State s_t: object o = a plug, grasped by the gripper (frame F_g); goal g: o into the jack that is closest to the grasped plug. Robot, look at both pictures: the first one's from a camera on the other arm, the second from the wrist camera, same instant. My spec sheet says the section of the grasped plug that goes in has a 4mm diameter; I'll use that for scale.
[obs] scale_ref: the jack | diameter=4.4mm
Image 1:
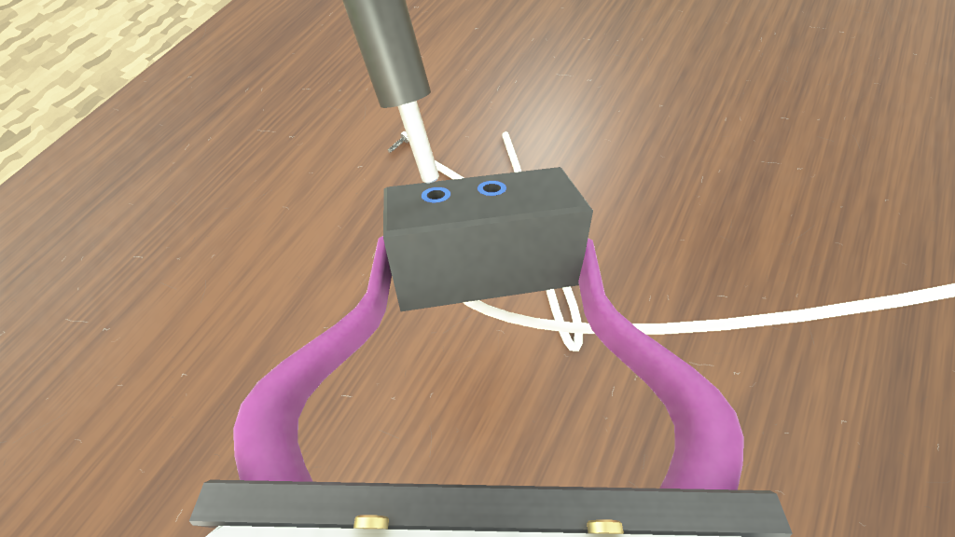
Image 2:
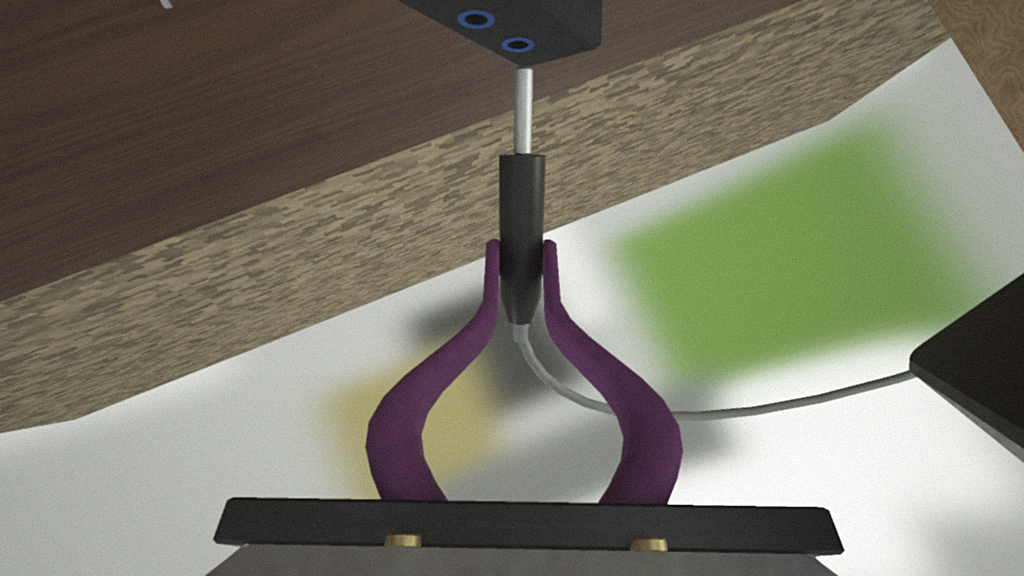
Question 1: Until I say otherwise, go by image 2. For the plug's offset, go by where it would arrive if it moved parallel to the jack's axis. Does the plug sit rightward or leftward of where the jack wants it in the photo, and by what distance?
Rightward, 1.2 mm

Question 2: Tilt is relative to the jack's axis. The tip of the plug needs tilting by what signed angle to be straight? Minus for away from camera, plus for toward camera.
-12.4°

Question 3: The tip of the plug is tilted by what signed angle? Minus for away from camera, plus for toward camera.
+12.4°

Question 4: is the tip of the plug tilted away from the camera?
no
